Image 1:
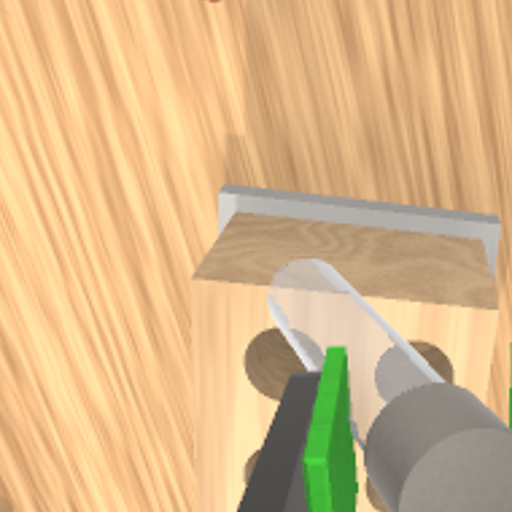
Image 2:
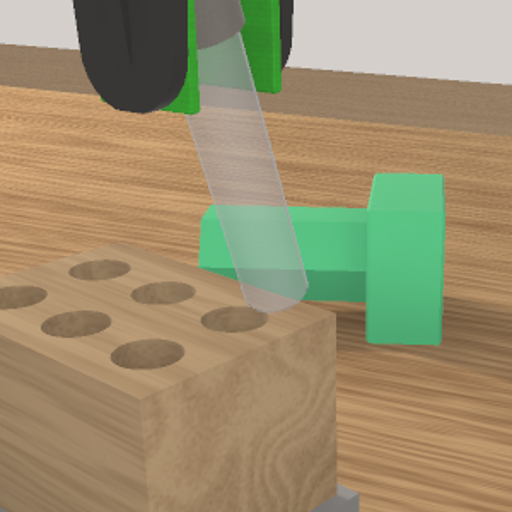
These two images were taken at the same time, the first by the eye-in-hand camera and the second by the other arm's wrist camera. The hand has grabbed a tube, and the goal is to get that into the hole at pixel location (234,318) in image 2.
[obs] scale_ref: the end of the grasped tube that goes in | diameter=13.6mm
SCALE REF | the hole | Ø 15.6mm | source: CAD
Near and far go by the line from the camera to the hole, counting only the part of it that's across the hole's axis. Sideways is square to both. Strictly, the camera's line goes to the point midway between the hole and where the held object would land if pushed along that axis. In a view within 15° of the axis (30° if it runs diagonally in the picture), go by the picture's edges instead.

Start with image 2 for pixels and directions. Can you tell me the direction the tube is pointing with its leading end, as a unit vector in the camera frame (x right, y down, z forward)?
[0.17, 0.77, 0.62]

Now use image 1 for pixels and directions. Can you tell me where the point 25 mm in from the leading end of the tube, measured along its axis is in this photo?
(346, 346)

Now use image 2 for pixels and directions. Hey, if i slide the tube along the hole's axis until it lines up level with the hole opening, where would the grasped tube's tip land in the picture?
(278, 346)

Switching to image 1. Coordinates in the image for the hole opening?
(284, 365)

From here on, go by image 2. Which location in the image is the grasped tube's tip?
(277, 294)

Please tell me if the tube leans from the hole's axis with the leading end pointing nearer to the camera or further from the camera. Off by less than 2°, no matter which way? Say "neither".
Further

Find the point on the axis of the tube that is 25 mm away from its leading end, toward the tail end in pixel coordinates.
(248, 195)

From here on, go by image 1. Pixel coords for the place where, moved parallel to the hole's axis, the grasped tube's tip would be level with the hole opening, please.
(312, 274)

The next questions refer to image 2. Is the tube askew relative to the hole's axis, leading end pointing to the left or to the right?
Right

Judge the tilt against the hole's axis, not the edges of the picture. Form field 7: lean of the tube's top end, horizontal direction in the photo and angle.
Left, 12°

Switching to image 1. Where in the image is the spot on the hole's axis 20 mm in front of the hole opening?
(270, 410)

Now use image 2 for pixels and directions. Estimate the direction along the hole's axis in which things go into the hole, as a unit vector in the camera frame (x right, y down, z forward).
[-0.01, 0.93, 0.37]

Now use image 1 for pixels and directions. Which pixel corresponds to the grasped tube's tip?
(305, 296)

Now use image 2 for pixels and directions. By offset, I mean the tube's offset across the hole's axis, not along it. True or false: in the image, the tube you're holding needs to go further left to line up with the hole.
True

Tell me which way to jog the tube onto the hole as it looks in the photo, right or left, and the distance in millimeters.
Left, 9.4 millimeters

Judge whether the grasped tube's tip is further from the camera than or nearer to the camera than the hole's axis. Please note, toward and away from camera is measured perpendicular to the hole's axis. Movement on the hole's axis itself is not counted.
Nearer

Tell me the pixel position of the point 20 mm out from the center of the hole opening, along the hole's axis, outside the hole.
(231, 235)

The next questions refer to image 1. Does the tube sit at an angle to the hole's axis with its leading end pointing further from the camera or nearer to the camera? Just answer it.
Further

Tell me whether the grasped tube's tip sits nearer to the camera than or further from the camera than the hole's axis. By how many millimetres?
Nearer, 19.0 mm

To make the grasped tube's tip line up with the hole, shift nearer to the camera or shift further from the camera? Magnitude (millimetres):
Further, 19.0 mm
